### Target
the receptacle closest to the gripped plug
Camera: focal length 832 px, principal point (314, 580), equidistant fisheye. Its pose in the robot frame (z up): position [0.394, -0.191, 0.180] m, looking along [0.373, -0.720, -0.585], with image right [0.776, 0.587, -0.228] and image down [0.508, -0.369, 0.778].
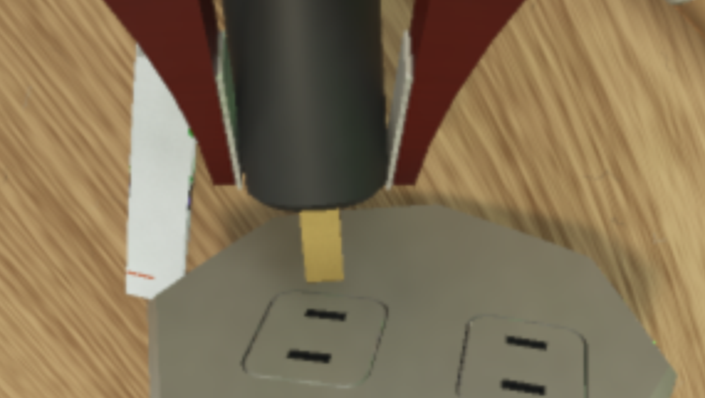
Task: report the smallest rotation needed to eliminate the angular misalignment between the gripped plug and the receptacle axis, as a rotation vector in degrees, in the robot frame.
[2, 2, -4]
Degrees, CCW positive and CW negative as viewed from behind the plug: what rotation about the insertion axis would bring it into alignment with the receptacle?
-13°
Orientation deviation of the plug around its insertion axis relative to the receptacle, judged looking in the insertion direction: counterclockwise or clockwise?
counterclockwise
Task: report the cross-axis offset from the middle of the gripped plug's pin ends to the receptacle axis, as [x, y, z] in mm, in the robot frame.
[0.7, 0.6, 10.2]
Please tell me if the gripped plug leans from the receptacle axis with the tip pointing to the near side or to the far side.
near side
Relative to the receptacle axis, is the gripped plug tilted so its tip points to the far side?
no
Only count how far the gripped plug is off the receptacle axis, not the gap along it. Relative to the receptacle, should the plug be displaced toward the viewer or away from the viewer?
Toward the viewer
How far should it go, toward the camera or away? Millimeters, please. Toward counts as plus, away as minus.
+10.1 mm
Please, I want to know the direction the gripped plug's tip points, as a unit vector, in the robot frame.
[0.67, -0.74, 0.05]
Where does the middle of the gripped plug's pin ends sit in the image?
(324, 264)
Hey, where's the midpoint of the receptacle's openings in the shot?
(317, 334)
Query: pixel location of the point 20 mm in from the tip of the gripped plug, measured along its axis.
(316, 160)
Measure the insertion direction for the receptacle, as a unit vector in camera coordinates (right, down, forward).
[0.02, 0.60, 0.80]
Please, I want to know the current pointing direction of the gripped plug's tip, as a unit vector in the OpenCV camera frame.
[0.08, 0.65, 0.75]
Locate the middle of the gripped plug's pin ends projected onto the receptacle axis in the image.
(316, 294)
